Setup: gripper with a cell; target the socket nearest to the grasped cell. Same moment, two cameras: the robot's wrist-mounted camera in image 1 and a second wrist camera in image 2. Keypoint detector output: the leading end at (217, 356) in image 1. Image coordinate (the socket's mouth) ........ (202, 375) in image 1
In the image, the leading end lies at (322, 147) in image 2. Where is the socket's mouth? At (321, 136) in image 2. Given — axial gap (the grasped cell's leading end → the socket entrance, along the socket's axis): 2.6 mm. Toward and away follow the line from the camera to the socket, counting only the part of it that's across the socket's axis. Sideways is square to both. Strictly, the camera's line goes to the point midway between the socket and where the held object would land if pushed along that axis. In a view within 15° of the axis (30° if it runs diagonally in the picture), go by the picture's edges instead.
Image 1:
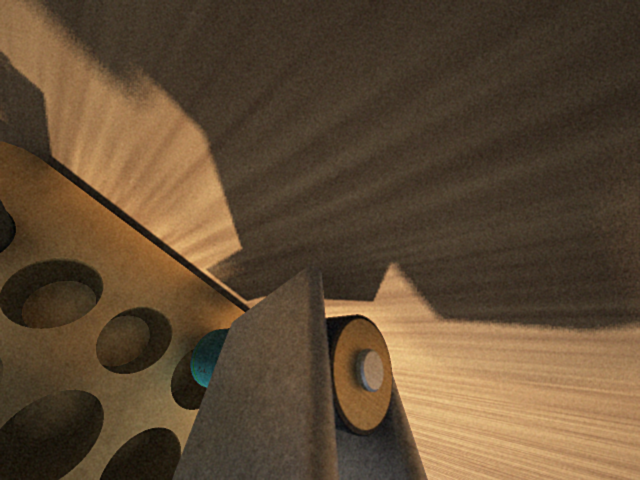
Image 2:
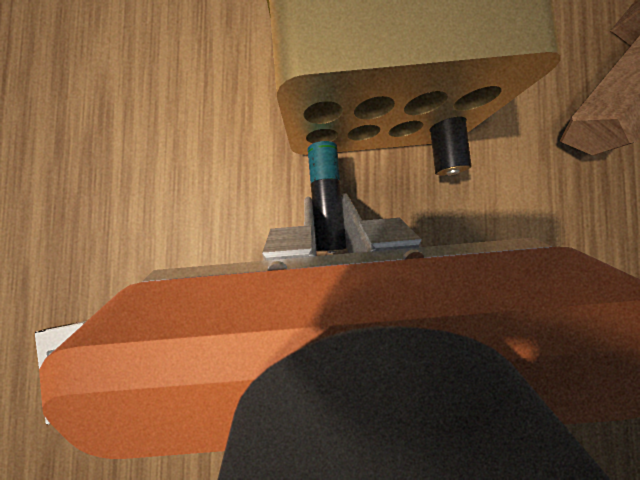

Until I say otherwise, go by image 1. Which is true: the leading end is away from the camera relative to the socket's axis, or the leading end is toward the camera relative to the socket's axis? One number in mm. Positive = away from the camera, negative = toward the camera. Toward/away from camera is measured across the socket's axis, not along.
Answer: 2

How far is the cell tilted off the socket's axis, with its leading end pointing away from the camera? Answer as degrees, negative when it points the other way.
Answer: 0

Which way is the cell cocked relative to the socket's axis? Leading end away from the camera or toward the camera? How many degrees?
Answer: 0°
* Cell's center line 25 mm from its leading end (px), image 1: (266, 360)
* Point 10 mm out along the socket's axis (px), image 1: (216, 379)
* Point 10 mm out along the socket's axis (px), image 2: (323, 158)
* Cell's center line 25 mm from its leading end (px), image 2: (326, 198)
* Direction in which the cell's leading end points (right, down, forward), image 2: [-0.09, -0.99, 0.05]
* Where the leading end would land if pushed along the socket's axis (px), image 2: (321, 141)
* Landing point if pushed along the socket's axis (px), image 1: (213, 356)

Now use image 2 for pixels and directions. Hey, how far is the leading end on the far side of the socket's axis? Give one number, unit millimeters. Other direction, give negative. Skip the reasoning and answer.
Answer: 5

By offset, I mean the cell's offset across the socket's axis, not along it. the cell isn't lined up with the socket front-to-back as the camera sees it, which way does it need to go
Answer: forward, toward the camera
